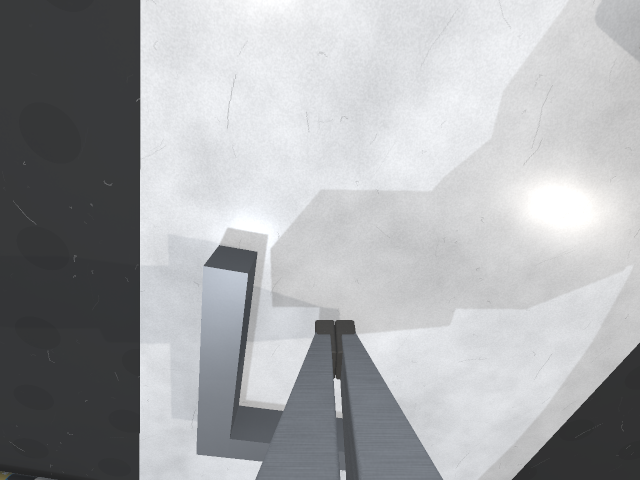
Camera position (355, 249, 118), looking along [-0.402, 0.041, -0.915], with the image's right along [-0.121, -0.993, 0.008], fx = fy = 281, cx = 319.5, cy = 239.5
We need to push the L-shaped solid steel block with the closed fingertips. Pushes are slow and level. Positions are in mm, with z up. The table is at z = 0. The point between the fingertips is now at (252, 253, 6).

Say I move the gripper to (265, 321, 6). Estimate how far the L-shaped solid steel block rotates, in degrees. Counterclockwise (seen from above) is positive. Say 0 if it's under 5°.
24

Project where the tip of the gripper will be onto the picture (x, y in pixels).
(198, 327)

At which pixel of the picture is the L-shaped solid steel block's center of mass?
(262, 398)

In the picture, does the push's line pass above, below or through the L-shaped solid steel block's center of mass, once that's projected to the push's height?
Above it
